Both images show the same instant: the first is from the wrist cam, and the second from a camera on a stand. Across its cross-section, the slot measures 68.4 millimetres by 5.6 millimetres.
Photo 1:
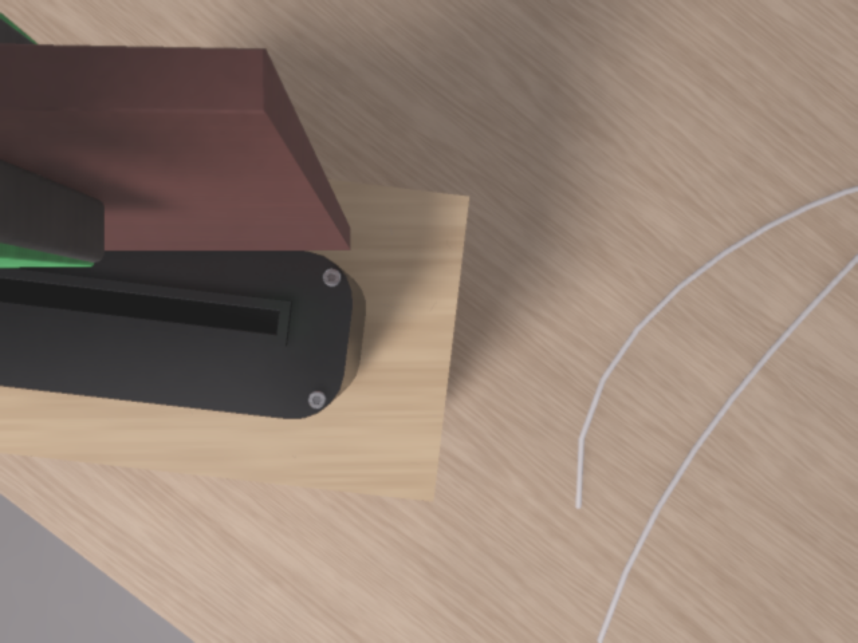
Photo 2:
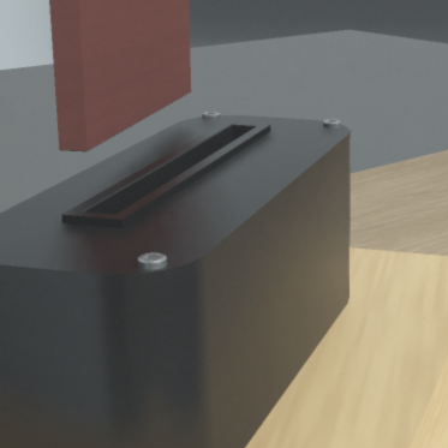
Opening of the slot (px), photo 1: (129, 305)
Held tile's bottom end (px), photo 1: (197, 239)
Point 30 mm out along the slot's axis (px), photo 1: (42, 298)
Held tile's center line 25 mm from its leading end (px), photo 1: (147, 218)
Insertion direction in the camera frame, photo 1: [-0.02, 0.01, 1.00]
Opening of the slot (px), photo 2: (182, 162)
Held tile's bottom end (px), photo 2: (134, 117)
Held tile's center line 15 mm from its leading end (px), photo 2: (131, 41)
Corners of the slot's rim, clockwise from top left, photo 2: (82, 211), (231, 124), (256, 126), (115, 214)
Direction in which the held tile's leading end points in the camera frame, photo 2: [-0.03, 0.95, 0.33]
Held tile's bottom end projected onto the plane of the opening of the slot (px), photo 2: (136, 139)
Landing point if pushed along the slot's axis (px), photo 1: (205, 242)

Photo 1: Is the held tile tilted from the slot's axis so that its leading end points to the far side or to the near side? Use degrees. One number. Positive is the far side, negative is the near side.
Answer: 2

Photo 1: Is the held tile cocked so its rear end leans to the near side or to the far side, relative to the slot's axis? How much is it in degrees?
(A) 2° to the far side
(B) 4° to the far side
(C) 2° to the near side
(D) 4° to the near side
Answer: C

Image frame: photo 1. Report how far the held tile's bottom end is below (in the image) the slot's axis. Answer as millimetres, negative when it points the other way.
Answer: -18

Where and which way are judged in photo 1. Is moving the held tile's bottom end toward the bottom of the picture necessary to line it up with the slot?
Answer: Yes

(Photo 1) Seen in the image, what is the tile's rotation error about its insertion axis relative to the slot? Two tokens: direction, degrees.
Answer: anticlockwise 7

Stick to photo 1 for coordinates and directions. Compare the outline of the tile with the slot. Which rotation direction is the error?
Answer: Counterclockwise

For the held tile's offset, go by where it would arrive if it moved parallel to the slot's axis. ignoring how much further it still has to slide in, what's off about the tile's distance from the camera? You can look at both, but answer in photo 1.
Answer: it's too close

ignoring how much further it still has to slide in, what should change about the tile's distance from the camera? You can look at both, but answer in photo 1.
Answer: make it farther

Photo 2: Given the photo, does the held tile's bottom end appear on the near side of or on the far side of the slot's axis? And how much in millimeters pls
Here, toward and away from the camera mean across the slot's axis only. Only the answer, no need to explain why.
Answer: Far side, 21 mm

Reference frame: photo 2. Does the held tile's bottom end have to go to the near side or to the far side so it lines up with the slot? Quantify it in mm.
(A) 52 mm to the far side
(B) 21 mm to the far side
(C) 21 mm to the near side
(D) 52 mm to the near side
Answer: C
